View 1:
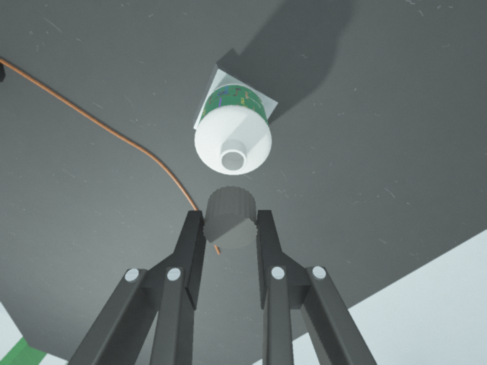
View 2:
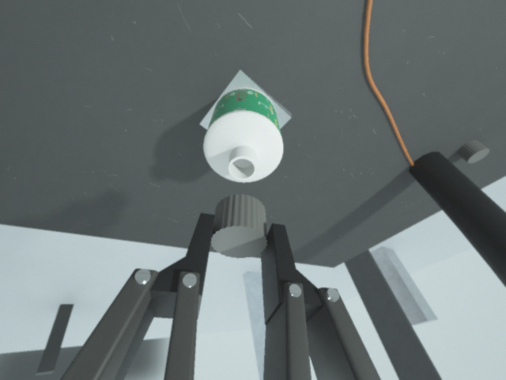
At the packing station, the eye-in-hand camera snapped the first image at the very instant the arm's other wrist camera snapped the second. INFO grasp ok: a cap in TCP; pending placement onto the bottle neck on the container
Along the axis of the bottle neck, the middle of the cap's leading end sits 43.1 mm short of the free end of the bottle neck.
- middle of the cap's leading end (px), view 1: (231, 204)
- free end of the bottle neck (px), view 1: (232, 161)
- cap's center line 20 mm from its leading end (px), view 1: (230, 231)
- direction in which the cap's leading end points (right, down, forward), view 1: [-0.01, -0.61, 0.79]
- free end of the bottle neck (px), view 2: (242, 169)
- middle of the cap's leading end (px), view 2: (240, 212)
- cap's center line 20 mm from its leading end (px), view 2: (239, 242)
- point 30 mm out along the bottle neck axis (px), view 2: (241, 197)
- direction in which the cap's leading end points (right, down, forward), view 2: [-0.01, -0.68, 0.73]
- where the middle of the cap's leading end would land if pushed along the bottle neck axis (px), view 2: (242, 168)
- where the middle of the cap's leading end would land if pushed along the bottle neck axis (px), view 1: (233, 162)
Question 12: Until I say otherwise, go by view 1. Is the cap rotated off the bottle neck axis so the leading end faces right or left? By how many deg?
right, 1°
